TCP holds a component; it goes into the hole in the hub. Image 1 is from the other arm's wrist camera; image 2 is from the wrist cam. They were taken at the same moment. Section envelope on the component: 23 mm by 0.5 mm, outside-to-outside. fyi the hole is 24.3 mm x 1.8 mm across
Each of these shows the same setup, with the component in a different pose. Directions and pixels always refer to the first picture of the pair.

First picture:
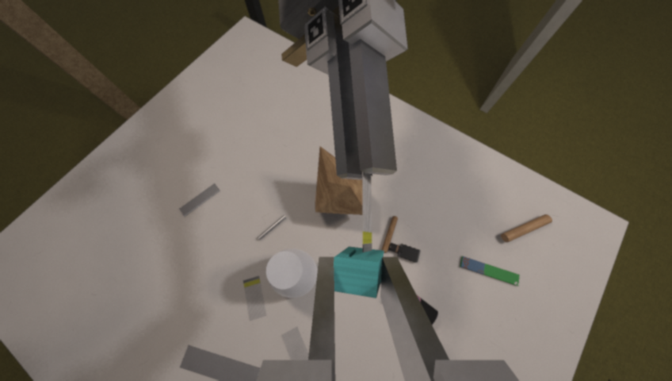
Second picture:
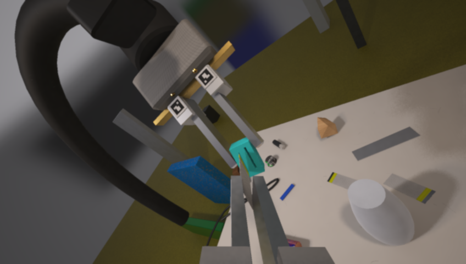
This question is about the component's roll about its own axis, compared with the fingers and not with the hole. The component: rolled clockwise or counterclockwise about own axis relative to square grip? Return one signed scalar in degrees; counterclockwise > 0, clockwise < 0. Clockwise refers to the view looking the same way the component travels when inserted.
26
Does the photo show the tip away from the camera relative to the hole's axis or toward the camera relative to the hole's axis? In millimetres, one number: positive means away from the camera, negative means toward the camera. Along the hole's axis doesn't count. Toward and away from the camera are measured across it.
-1
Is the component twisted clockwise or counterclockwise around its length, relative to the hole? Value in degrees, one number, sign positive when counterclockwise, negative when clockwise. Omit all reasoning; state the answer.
-4
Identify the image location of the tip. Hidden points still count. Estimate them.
(367, 251)
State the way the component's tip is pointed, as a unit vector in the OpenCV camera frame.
[-0.01, 0.99, -0.16]
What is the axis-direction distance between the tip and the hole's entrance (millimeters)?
2

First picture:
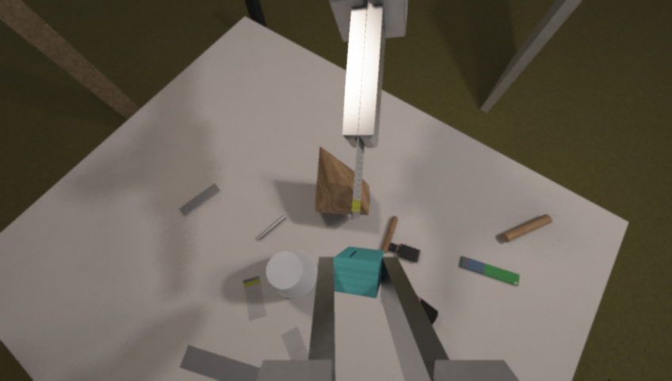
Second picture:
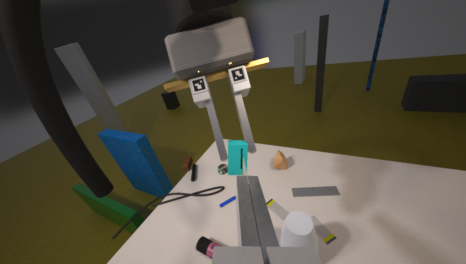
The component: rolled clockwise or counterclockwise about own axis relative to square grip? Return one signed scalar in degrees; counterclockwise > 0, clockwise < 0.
0
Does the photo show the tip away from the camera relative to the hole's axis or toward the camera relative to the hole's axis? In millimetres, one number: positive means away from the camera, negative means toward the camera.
0
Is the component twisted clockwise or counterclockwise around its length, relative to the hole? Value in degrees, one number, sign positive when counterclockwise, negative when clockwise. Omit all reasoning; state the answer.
0
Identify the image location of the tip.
(355, 218)
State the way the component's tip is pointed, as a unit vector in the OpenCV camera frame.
[-0.08, 1.00, -0.04]
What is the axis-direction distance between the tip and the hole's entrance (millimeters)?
18

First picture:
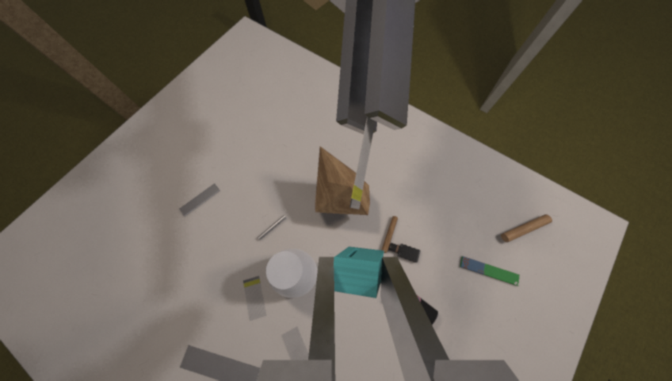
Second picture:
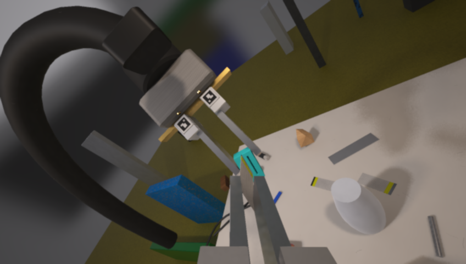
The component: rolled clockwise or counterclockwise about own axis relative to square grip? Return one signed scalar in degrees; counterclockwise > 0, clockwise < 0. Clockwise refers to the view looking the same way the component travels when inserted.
31
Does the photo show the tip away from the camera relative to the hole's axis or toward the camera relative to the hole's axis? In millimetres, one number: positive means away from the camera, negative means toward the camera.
-14
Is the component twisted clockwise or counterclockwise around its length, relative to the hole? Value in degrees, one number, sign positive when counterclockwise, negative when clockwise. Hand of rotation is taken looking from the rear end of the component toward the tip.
0
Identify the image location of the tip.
(354, 208)
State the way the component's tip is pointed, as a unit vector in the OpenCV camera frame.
[-0.19, 0.98, -0.04]
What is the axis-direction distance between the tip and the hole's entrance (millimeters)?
23

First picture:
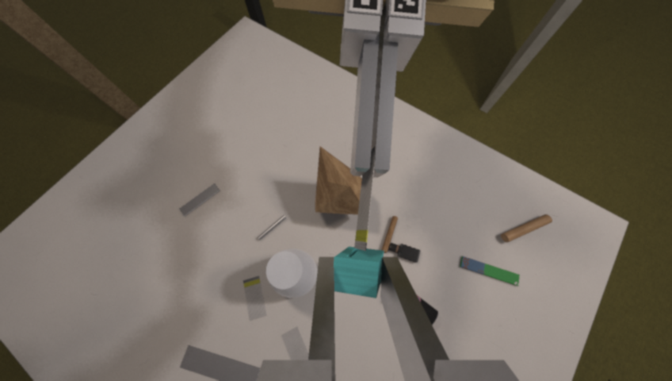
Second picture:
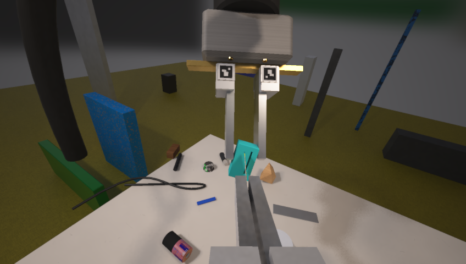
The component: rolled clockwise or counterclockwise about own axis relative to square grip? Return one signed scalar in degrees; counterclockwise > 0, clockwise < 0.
6
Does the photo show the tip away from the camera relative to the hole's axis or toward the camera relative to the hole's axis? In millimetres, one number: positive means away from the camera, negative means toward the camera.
-2
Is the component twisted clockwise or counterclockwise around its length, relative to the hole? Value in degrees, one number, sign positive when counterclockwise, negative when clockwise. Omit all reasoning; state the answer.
23
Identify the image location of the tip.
(359, 249)
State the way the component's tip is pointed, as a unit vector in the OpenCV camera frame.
[-0.12, 0.98, -0.16]
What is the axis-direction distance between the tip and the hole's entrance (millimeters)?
2

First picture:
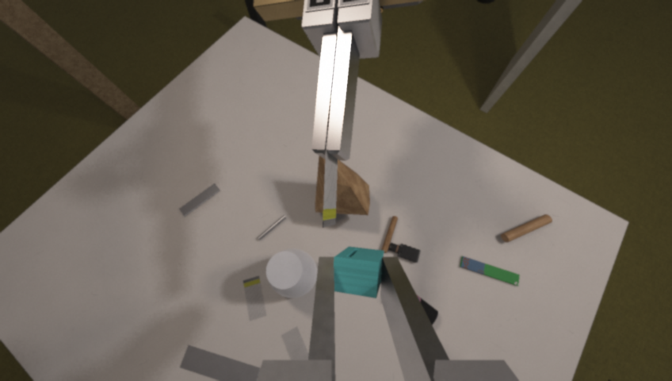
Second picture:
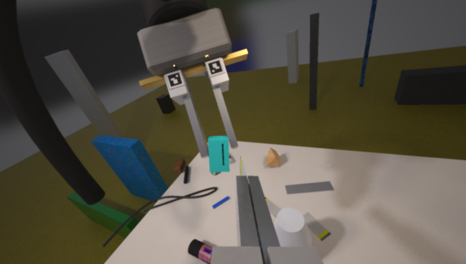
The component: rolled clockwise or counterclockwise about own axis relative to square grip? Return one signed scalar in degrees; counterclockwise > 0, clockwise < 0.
0
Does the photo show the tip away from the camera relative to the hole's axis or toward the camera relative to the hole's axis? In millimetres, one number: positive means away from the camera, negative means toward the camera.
12
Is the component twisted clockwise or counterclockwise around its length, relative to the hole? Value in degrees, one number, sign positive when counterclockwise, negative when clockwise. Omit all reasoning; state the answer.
-2
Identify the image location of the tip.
(329, 226)
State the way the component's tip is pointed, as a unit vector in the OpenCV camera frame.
[-0.04, 1.00, -0.03]
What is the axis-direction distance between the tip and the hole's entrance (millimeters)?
12
